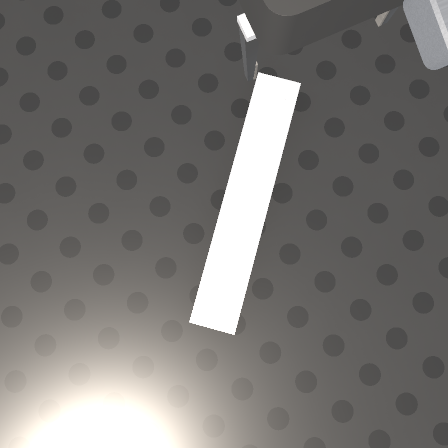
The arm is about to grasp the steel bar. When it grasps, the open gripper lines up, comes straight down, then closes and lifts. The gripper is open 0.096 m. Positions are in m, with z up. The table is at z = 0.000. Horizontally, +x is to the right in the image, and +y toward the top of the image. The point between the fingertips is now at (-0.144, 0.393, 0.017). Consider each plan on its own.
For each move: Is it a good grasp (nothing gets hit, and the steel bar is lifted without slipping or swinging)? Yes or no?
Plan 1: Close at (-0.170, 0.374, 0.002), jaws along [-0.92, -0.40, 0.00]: No
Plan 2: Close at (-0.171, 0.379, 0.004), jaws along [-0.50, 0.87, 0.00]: No
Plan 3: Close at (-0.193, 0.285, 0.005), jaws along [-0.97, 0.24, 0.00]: Yes
